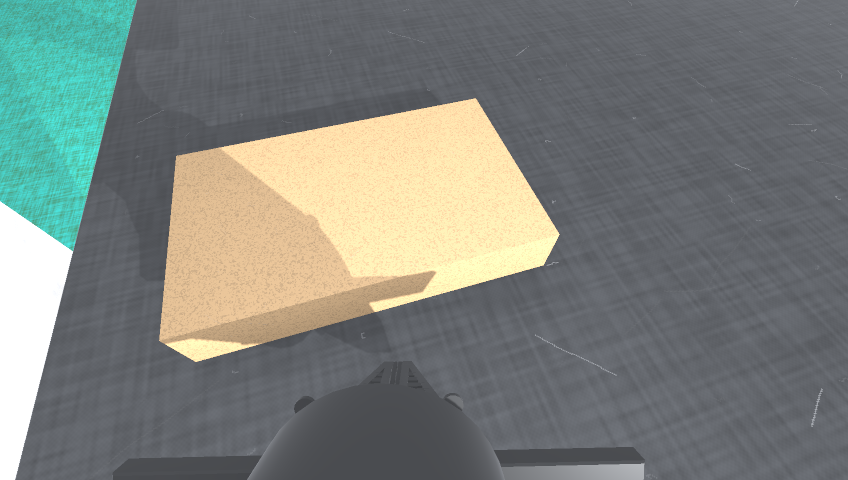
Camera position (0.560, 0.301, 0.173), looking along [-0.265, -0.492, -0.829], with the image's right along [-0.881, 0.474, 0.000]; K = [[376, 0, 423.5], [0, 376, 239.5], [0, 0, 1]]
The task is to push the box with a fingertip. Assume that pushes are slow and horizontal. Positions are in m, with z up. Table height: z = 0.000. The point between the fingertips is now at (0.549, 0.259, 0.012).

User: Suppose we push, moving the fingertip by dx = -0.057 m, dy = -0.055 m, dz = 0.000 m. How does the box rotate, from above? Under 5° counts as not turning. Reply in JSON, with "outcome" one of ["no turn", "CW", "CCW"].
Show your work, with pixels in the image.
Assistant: The push goes from (398, 371) to (447, 225).
In the image, it goes mostly up.
The center of mass is at (357, 209).
The push's line passes right of the center of mass.
Pushing up, right of the center of mass, turns it counterclockwise.
Answer: {"outcome": "CCW"}
